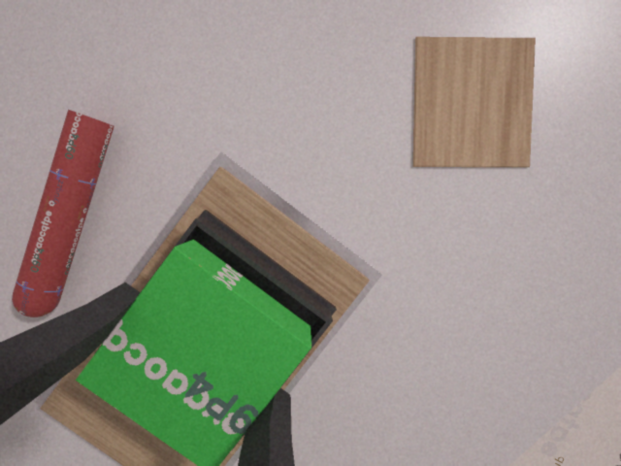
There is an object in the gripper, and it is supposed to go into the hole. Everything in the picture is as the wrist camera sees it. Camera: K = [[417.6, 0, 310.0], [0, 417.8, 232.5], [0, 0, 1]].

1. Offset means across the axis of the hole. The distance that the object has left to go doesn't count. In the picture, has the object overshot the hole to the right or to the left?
It has overshot to the left.

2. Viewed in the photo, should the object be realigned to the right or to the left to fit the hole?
Right

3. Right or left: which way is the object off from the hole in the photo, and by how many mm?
Left, 1.5 mm
